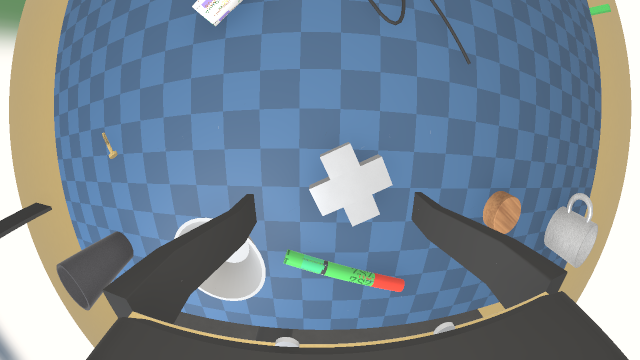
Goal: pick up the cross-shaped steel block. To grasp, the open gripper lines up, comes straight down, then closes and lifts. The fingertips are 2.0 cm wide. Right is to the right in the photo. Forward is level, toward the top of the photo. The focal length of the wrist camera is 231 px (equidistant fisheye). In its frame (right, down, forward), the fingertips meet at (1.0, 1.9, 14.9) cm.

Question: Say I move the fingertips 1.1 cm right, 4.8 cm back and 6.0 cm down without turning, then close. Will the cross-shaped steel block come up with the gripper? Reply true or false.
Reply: false
